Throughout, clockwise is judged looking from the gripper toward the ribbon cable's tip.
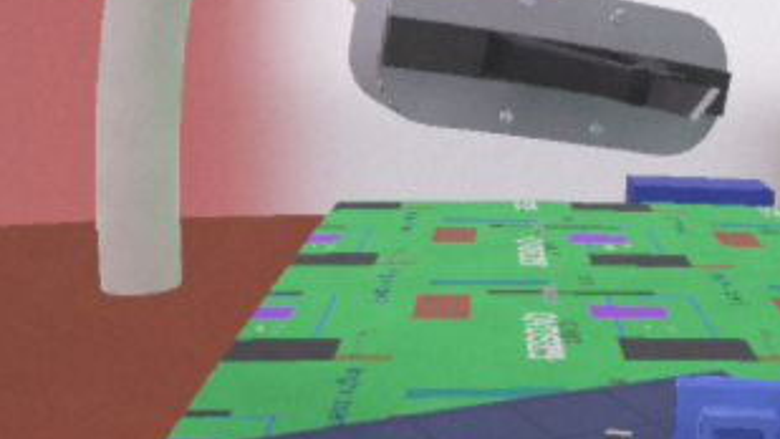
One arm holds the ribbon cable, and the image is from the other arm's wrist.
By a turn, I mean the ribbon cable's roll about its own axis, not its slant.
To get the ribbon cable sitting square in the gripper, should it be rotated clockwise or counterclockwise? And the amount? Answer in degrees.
29° clockwise
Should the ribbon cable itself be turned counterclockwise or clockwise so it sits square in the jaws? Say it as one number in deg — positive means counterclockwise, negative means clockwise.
-29
